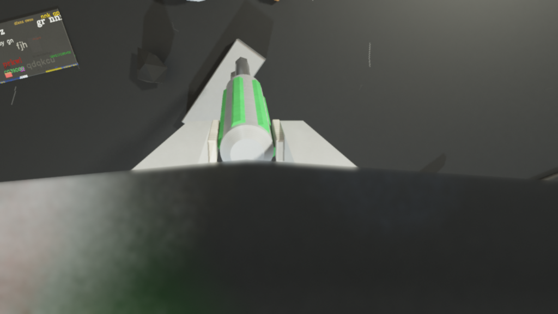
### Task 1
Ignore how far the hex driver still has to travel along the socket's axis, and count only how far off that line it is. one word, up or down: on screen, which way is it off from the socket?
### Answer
up
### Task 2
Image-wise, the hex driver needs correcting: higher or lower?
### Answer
Lower
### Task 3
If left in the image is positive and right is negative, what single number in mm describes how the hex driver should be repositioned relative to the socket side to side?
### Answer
+8.8 mm
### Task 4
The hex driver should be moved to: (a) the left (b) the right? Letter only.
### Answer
a
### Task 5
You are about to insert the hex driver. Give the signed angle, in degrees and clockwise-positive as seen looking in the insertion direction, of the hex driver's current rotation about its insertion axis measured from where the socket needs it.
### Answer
-16.2°
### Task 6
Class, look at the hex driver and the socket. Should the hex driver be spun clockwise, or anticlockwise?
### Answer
clockwise
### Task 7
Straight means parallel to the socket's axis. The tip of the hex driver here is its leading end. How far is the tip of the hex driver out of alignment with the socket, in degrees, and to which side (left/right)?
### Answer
5.8 degrees, left
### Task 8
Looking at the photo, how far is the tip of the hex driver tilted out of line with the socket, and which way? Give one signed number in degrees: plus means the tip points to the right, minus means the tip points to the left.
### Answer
-5.8°
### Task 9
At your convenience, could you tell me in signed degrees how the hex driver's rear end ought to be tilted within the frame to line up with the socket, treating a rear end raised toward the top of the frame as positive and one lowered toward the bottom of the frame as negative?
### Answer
+6.6°
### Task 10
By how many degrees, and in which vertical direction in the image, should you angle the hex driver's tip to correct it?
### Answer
6.6° down
